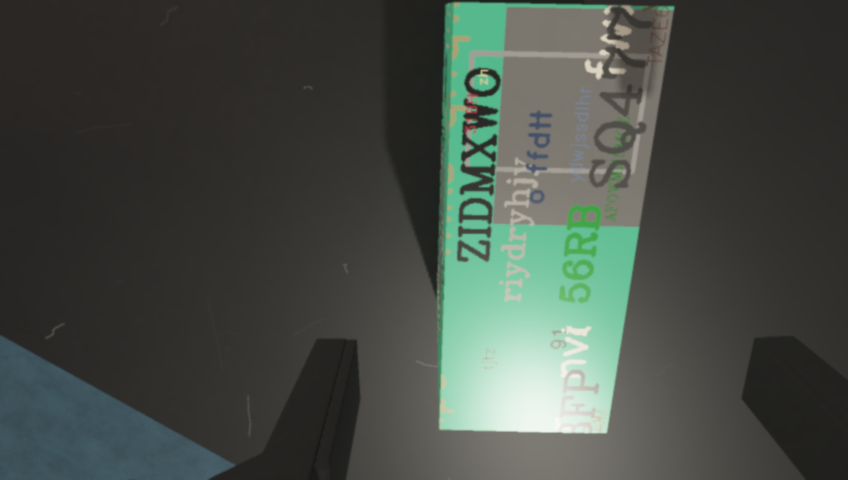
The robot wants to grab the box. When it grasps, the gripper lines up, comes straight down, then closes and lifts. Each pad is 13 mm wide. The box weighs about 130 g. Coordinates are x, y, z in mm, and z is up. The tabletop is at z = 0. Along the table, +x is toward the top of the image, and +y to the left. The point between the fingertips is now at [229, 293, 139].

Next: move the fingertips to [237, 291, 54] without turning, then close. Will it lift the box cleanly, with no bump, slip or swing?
Yes.

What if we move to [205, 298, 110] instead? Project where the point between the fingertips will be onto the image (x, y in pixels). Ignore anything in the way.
[498, 386]

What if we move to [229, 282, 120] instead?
[589, 317]
